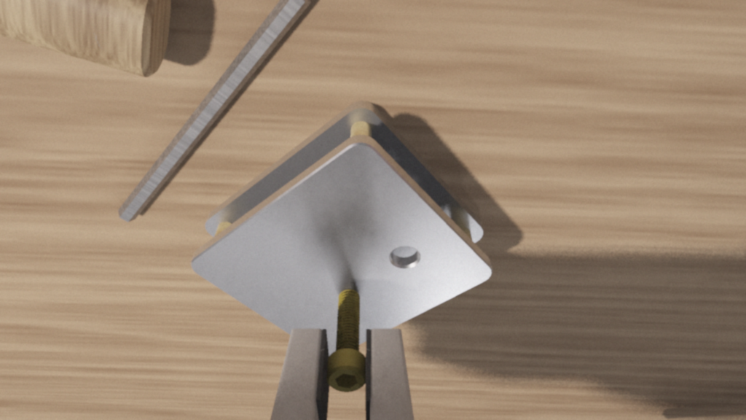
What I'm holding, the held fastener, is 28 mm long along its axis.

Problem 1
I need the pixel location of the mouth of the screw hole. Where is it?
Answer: [404, 257]

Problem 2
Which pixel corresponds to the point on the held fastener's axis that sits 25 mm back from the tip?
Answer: [346, 371]

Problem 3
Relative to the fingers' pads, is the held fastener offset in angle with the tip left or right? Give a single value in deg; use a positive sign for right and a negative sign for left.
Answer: -1

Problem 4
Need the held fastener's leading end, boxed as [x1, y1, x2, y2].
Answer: [338, 289, 359, 304]

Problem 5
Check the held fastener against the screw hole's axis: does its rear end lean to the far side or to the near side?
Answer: near side

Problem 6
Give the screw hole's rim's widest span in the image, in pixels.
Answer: 27 px

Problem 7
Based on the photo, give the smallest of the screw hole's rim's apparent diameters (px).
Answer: 19 px

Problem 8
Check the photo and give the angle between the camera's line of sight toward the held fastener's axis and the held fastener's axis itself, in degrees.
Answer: 43°

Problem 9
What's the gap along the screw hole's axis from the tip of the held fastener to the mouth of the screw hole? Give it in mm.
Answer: 0 mm

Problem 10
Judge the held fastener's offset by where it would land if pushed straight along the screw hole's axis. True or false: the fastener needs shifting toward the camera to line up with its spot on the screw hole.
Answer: True

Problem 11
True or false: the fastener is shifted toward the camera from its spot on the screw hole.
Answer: False

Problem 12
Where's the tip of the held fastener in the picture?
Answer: [349, 296]

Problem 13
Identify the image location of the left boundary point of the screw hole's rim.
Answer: [391, 257]

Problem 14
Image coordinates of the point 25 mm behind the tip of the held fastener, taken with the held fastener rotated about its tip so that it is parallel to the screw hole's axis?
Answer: [345, 378]
